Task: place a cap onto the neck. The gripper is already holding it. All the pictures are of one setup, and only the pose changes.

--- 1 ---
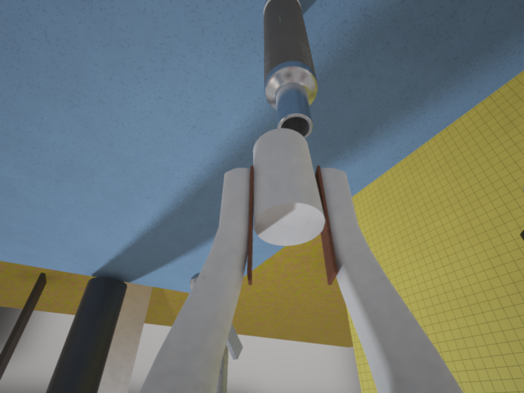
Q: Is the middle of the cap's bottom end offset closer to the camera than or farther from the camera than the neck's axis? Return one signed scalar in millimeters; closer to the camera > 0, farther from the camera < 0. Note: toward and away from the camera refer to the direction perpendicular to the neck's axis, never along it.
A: 2
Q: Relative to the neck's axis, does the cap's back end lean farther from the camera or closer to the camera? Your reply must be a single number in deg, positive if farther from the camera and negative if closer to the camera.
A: -5
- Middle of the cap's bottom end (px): x=280, y=151
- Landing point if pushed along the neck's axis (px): x=279, y=124
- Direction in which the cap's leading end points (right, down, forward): [-0.03, -0.73, 0.68]

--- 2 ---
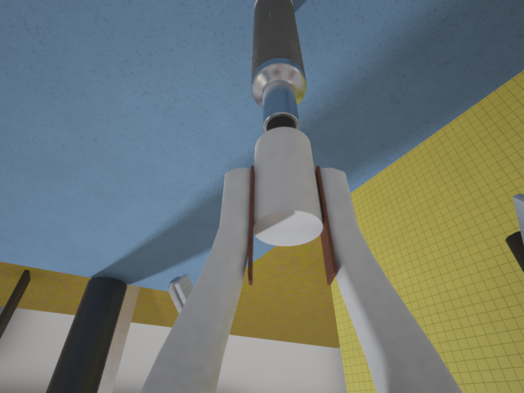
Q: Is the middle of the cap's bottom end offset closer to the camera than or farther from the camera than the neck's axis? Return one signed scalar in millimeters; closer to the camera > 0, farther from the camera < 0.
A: 0
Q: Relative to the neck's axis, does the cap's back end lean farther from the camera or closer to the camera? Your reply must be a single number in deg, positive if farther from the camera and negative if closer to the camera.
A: 0
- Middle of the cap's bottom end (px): x=282, y=148
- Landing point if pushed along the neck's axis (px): x=281, y=128
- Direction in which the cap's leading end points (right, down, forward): [0.00, -0.80, 0.61]

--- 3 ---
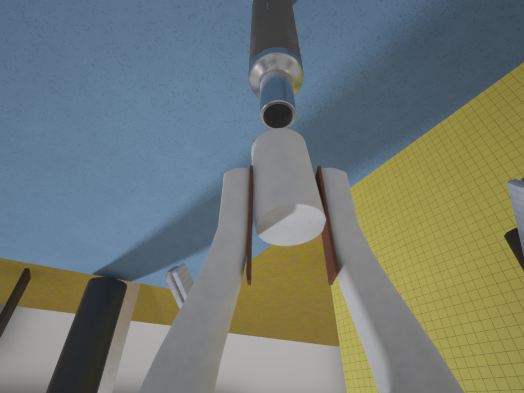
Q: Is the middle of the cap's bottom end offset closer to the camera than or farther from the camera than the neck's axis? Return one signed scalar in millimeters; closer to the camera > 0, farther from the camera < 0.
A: -3
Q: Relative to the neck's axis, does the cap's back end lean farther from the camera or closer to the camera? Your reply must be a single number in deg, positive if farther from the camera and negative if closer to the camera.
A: -4
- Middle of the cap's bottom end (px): x=278, y=150
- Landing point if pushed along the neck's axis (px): x=277, y=123
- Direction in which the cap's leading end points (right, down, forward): [-0.06, -0.74, 0.67]

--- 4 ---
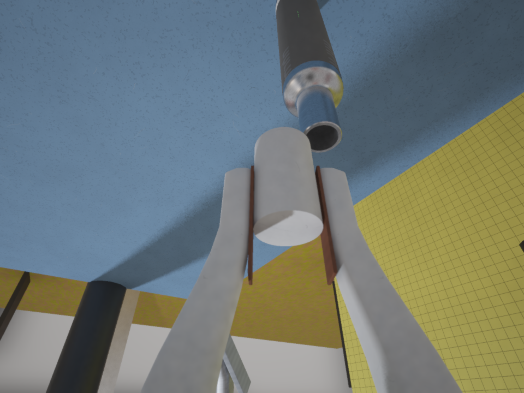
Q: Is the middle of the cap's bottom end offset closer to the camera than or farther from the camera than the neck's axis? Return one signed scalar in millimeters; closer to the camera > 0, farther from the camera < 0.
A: -1
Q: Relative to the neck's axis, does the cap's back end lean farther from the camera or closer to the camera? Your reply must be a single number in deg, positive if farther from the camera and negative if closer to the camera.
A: 0
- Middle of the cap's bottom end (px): x=282, y=148
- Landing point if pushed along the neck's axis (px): x=282, y=148
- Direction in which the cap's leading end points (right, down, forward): [0.00, -0.79, 0.61]

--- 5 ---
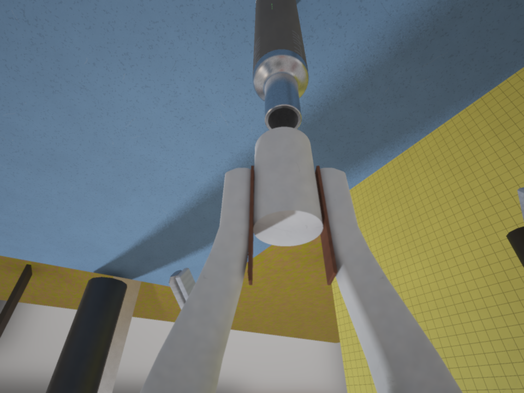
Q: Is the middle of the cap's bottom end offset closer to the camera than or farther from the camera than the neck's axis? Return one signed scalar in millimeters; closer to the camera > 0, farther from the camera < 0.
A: -2
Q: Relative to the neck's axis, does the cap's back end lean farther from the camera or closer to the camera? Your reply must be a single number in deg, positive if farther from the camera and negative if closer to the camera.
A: -1
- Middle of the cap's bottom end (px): x=282, y=148
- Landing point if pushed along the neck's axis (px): x=281, y=125
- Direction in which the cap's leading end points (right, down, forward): [0.00, -0.80, 0.61]

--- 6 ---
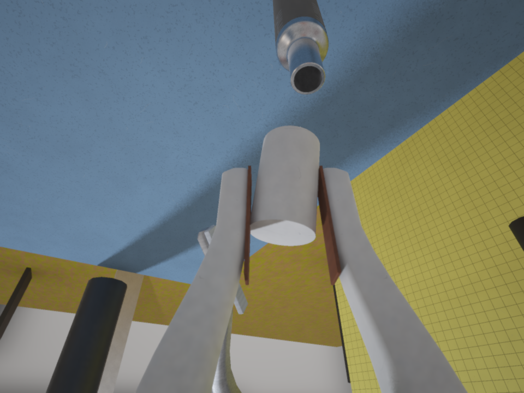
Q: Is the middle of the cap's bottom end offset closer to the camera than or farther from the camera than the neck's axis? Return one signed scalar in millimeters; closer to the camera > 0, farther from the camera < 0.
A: -3
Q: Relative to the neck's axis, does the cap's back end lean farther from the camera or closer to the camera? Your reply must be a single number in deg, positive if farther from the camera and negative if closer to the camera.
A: 7
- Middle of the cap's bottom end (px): x=291, y=144
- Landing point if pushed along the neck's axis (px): x=286, y=92
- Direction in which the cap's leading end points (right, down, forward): [0.14, -0.87, 0.48]

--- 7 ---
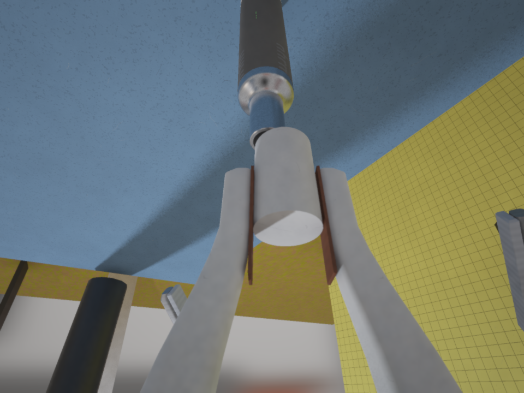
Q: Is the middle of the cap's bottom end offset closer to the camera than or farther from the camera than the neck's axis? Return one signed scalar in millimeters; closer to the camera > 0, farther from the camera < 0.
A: 2
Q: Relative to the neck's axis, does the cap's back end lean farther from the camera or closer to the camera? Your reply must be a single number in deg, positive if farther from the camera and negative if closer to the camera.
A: -4
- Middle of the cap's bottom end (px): x=282, y=148
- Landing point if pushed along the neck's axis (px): x=281, y=136
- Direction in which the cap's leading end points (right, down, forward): [0.00, -0.80, 0.61]

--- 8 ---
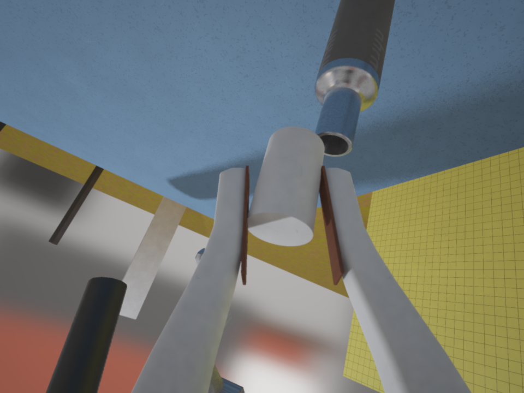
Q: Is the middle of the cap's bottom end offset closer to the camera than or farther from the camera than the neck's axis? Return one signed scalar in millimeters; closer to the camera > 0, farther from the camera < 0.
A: 0
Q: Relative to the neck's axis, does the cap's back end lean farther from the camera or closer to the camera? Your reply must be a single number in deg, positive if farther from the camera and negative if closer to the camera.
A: -9
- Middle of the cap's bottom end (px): x=296, y=147
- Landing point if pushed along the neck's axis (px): x=298, y=137
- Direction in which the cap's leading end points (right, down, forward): [0.22, -0.81, 0.54]
